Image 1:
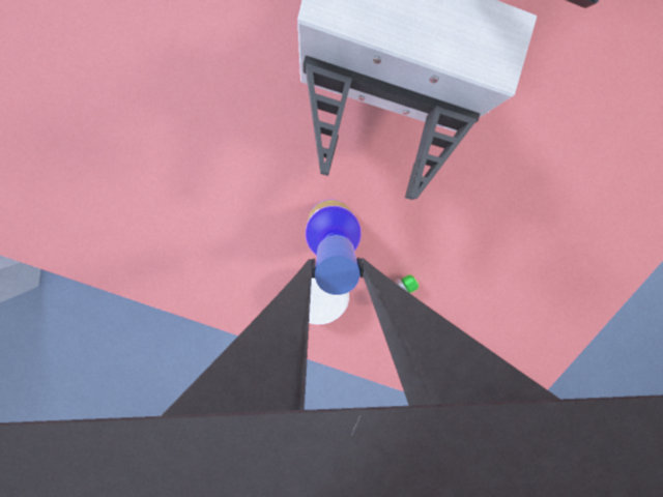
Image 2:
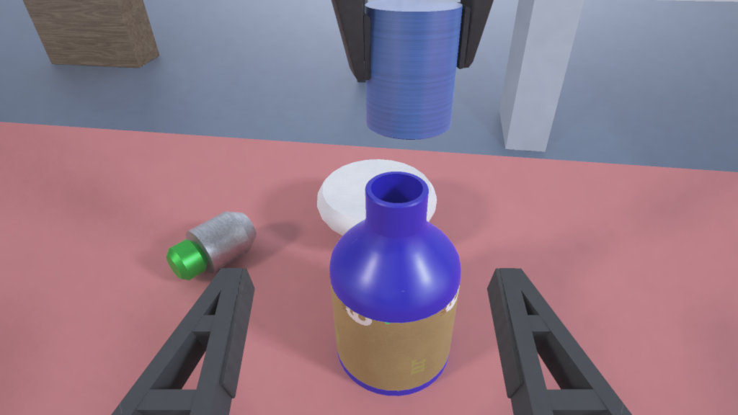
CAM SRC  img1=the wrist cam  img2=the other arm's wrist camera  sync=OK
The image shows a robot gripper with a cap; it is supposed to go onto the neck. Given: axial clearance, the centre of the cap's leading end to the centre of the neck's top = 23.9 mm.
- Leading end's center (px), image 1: [335, 252]
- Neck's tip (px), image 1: [335, 246]
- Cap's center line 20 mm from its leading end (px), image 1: [336, 266]
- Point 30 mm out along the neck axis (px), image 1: [338, 261]
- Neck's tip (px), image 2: [396, 187]
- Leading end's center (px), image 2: [408, 123]
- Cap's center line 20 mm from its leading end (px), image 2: [411, 49]
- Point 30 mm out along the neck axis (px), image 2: [399, 98]
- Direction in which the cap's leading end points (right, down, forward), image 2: [0.00, 0.85, 0.53]
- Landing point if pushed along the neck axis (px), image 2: [405, 193]
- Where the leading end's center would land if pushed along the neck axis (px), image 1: [333, 241]
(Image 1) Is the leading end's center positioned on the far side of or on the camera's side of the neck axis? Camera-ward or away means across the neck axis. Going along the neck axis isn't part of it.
Camera's side
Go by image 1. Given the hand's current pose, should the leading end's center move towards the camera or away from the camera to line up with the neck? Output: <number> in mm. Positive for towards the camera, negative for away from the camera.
-4
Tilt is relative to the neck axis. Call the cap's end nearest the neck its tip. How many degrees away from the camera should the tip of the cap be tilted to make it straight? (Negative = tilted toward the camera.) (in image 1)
5°
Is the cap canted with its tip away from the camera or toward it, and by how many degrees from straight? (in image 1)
Tip toward the camera, 5°
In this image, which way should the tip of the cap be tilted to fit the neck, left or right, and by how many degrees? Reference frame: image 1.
Left, 3 degrees
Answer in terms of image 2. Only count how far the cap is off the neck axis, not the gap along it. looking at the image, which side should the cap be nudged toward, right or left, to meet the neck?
left
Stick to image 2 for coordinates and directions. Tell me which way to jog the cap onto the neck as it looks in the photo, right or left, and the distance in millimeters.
Left, 3 millimeters
